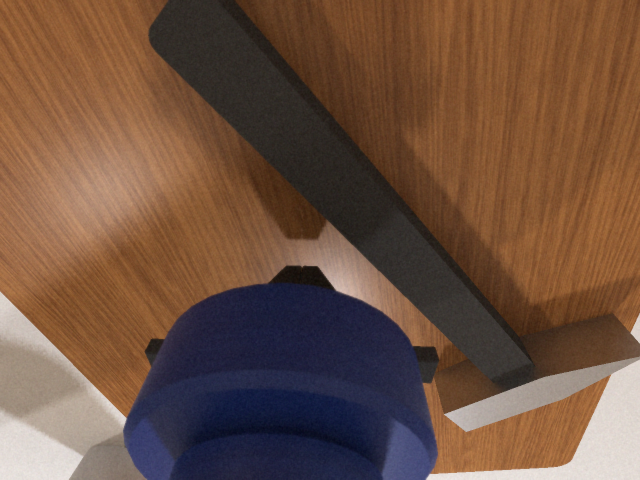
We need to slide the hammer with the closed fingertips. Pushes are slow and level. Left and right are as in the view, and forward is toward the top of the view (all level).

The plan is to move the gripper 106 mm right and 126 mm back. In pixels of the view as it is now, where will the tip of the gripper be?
[473, 422]

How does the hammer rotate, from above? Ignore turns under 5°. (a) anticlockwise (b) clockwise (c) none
a

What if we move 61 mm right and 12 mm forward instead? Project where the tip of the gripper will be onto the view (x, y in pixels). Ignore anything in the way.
[448, 248]
